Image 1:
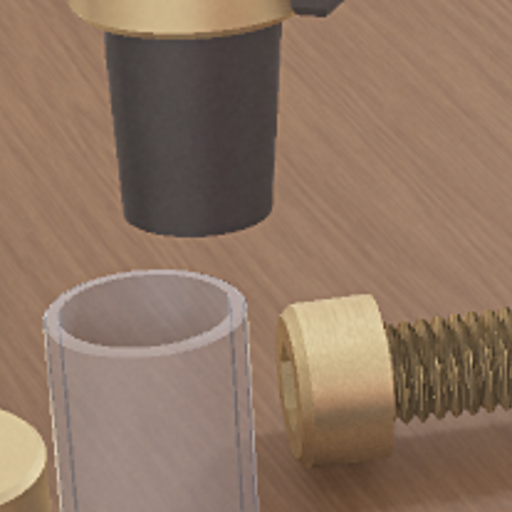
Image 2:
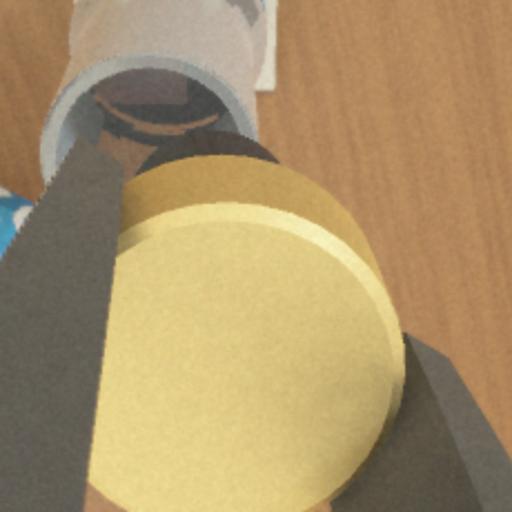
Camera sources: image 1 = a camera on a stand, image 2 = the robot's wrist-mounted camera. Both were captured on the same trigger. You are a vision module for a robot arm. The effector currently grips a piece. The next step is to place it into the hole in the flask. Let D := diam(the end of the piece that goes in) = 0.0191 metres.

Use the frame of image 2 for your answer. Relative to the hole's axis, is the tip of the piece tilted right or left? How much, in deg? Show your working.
Tip at (211, 211)
30 mm back along its center line: (221, 337)
If it were straight, that would be at (207, 345)
The difference has a component of 12.9 px right
At about 12.8 px/mm, that's 12.9 / 12.8 = 1.0 mm
Its back end leans asin(1.0 / 30) = 2° that way, so its tip points left
So: 2 degrees left

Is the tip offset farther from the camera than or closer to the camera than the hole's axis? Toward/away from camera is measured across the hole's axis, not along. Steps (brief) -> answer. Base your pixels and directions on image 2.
Image 2: tip at (211, 211), hole at (149, 158)
Image 1: tip at (197, 209), hole at (144, 310)
Let g be the gap along the axis, d the offset away from image 2's camera, and s the offset to the right in image 2
s ≈ 6.7 mm
In image 2 it looks 4.2 mm out along the axis: 0.32 g + 0.95 d - 0.06 s = 4.2
In image 1 it looks 10.7 mm out along the axis: 0.91 g - 0.41 d = 10.7
Solving: g = 12.1 mm, d = 0.8 mm
So: Farther

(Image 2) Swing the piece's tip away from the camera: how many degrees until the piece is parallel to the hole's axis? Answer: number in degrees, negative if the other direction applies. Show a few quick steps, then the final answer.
If it were straight, the piece would be seen about 21° from end-on
It's seen about 19° from end-on
Its back end leans 21 - 19 = 2° closer to the camera, so its tip points farther from the camera
So: -2

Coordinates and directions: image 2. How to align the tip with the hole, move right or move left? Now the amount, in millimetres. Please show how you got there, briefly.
Tip at (211, 211), hole at (149, 158)
Gap along the axis ≈ 12.0 mm
Pushed straight in, it lands at (212, 171)
Its miss has a component of 63.6 px right
Scale that way ≈ 9.45 px/mm
Offset = 63.6 / 9.45 = 6.7 mm
So: 6.7 mm left
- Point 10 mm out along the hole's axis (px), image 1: (138, 228)
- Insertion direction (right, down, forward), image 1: [0.10, 0.85, 0.52]
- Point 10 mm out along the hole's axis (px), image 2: (144, 190)
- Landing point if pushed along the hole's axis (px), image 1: (203, 308)

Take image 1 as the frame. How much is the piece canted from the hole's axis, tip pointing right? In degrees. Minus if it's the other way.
-2

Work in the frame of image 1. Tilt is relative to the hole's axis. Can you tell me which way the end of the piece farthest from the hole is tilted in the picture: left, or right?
Right

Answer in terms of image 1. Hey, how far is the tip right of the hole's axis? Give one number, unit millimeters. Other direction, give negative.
6.7

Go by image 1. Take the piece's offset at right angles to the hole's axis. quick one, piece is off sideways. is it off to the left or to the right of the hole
to the right
